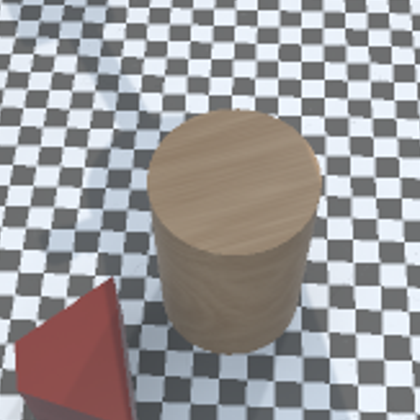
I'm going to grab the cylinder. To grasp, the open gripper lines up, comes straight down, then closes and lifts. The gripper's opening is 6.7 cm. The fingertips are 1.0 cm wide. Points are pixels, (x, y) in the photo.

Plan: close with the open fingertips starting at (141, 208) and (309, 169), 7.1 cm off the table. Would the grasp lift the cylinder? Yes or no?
Yes
